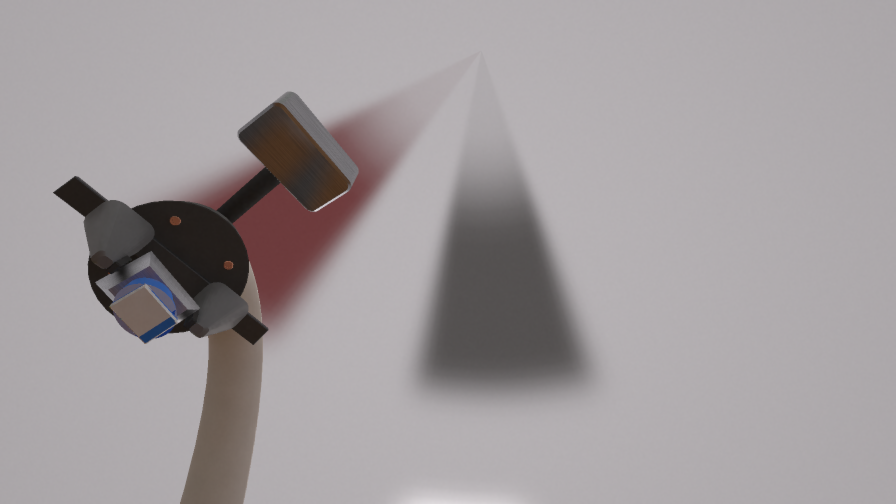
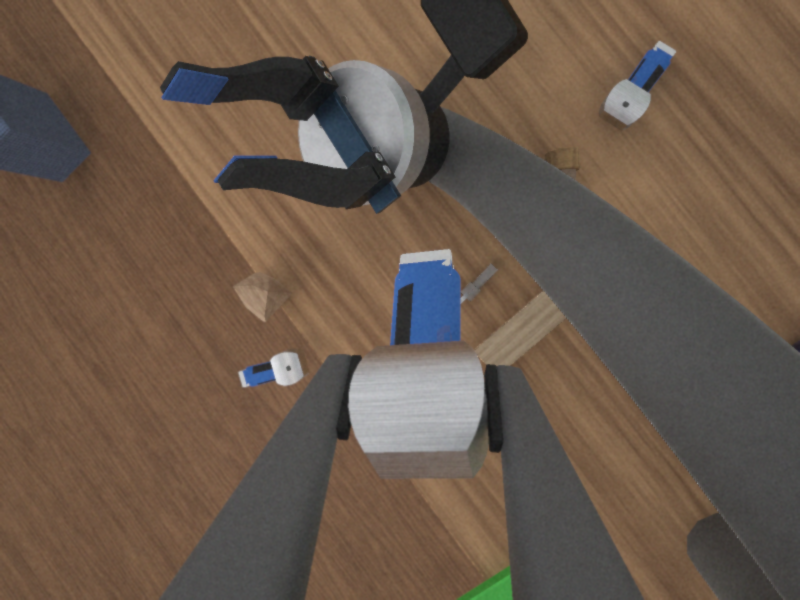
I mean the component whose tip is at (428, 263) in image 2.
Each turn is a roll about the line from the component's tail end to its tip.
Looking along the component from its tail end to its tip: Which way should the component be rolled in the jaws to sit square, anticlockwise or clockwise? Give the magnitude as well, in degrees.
11° clockwise
